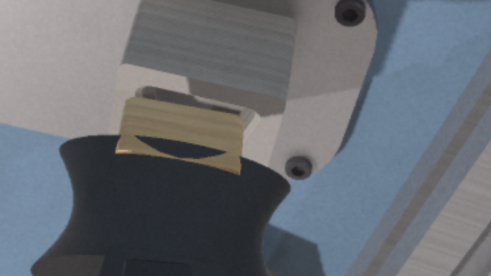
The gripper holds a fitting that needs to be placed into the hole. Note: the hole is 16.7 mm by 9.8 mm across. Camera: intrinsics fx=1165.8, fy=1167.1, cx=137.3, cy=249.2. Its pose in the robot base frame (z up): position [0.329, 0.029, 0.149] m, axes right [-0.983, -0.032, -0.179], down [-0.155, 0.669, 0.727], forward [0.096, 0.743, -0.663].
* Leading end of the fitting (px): (180, 130)
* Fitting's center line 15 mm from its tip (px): (170, 206)
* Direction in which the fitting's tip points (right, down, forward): [0.11, -0.72, 0.68]
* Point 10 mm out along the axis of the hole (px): (182, 172)
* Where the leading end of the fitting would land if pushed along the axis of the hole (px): (189, 93)
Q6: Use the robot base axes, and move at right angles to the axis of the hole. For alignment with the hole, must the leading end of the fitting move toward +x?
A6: No
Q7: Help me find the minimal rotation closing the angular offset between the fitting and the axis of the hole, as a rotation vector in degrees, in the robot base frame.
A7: [-1, 4, 0]
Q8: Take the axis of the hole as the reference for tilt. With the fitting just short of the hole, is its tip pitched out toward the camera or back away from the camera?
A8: Back away from the camera
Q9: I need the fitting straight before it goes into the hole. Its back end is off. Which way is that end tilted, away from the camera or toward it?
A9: Toward the camera.
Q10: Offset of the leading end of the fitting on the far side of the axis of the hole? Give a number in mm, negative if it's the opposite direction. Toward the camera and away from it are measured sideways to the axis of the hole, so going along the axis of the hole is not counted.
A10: -5.8
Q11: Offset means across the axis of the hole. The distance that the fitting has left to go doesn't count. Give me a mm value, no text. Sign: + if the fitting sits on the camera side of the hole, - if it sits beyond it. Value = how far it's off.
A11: 5.8
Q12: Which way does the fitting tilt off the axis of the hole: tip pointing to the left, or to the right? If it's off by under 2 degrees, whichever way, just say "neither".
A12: Left
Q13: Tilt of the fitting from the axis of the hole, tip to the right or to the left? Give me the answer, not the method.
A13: Left
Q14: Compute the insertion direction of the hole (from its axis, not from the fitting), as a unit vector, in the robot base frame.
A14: [0.00, 0.00, -1.00]
